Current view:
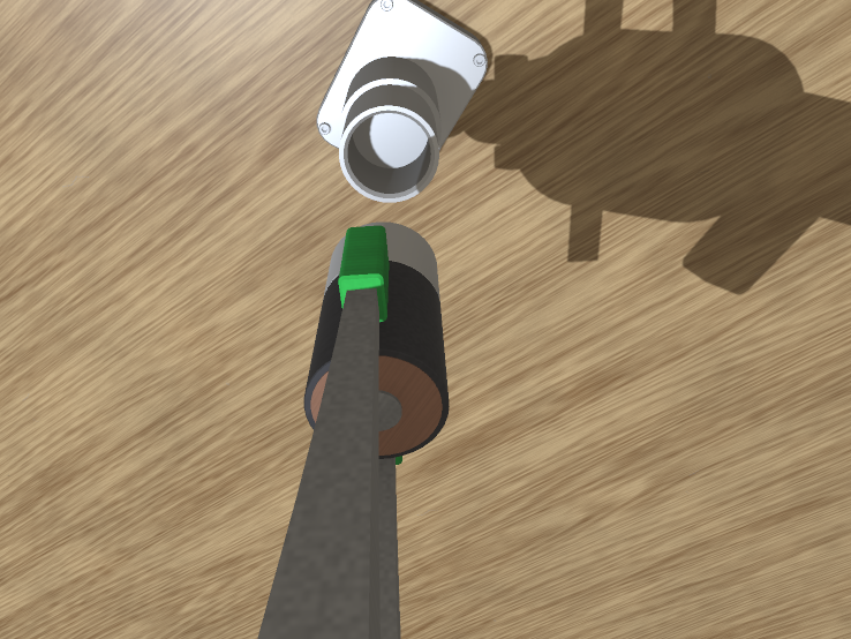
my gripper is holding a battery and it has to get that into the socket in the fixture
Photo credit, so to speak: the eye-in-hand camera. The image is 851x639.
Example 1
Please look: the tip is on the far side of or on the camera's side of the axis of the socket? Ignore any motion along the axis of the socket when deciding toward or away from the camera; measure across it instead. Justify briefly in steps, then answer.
Tip at (383, 269), socket at (389, 156)
Gap along the axis ≈ 72.0 mm
Pushed straight in, it lands at (389, 163)
Its miss has a component of 7.6 px away from the camera
Scale that way ≈ 2.88 px/mm
Offset = 7.6 / 2.88 = 2.6 mm
=> Far side
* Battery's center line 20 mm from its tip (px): (381, 315)
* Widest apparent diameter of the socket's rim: 84 px
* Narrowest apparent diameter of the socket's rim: 80 px
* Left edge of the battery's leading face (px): (330, 266)
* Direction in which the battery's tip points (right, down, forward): [0.00, -0.54, 0.84]
